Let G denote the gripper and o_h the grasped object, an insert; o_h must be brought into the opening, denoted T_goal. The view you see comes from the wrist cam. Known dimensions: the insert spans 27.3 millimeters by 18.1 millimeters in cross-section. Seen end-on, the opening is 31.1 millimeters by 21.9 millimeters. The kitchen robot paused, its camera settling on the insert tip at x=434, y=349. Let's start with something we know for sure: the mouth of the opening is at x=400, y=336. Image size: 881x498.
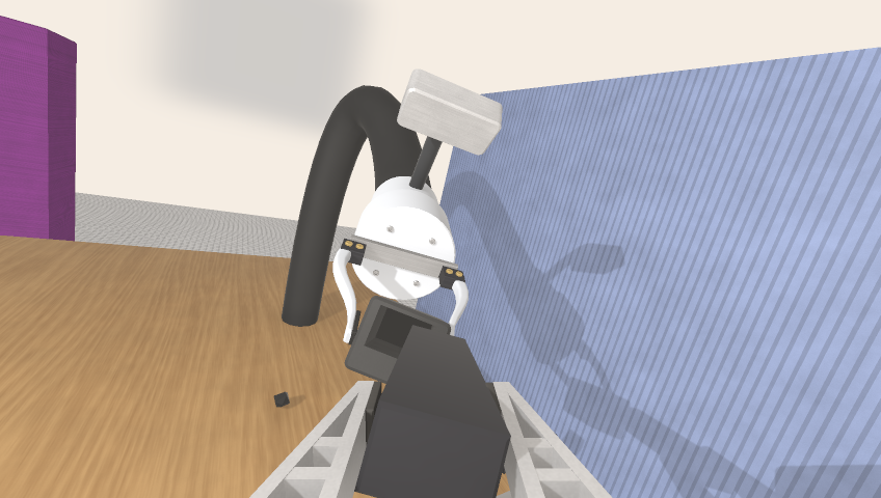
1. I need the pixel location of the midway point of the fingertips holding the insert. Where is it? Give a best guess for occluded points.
x=433, y=397
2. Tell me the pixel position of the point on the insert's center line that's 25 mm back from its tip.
x=434, y=360
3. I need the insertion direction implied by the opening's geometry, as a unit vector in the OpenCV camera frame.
[-0.05, 0.15, 0.99]
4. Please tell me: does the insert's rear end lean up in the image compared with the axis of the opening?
No
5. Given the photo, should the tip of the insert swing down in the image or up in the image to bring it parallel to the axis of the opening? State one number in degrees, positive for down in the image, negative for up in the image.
5
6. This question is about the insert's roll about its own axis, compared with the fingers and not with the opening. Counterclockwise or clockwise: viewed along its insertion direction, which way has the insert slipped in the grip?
It has slipped clockwise in the grip.
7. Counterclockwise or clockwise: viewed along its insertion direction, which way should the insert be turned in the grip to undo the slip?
It should be turned counterclockwise in the grip.
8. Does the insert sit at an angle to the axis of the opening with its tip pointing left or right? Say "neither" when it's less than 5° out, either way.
neither
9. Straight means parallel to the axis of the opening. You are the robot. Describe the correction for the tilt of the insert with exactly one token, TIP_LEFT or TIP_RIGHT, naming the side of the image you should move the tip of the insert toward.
TIP_LEFT
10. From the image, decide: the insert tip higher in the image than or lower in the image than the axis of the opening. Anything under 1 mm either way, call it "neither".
Lower
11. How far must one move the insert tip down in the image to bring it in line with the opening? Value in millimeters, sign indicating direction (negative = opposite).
-6.4
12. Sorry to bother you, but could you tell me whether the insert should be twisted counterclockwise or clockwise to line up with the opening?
Clockwise
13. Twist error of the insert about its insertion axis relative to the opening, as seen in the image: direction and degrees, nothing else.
counterclockwise 6°
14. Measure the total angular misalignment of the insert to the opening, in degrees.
5
